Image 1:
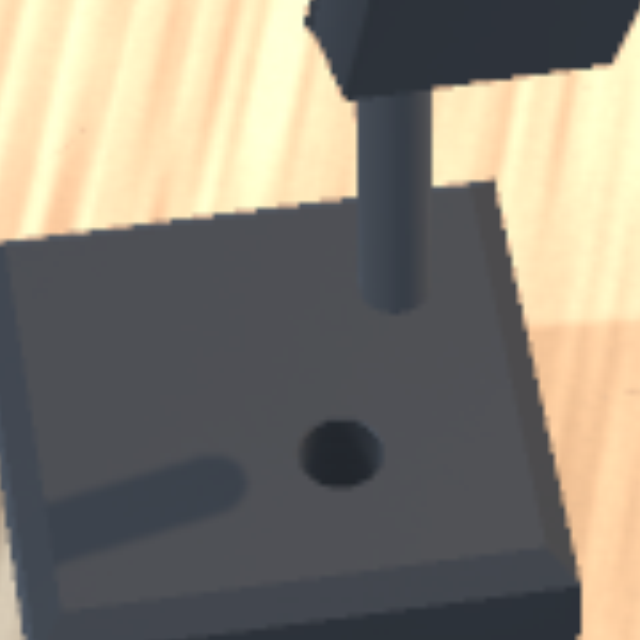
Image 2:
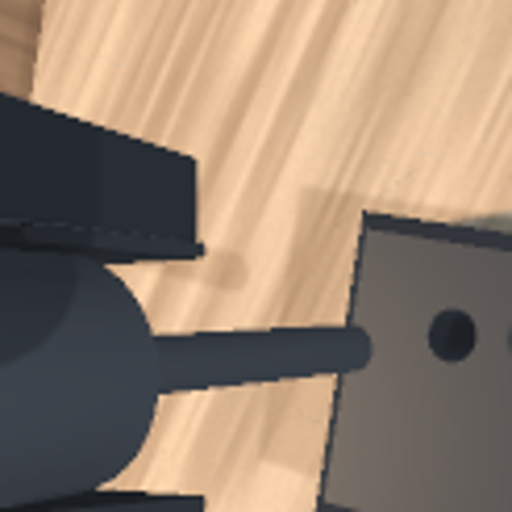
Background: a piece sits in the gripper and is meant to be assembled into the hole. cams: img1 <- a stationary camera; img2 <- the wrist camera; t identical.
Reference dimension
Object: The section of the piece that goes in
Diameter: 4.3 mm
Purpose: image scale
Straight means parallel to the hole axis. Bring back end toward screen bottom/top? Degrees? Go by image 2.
Toward screen top, 3.6°
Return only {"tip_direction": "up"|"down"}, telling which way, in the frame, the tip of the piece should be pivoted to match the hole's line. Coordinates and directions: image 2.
{"tip_direction": "down"}
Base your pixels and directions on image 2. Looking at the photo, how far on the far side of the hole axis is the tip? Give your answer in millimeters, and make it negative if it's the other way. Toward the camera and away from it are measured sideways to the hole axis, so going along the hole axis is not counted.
3.9
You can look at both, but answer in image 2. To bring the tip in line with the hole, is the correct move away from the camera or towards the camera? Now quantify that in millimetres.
3.9 mm towards
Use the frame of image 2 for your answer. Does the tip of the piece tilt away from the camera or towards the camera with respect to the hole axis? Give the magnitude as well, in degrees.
0.8° towards
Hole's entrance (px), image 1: (340, 452)
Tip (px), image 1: (395, 286)
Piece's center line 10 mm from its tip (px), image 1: (393, 171)
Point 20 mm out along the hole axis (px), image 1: (337, 248)
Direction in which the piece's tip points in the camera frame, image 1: [-0.01, 0.66, 0.75]
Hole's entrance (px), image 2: (452, 335)
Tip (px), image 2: (351, 348)
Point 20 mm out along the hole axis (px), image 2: (353, 328)
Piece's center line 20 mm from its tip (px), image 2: (222, 359)
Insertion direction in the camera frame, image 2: [0.39, 0.00, 0.92]
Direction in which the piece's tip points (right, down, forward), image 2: [0.41, -0.06, 0.91]
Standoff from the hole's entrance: 13.0 mm
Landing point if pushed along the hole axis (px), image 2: (414, 350)
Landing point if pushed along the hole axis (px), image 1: (395, 416)
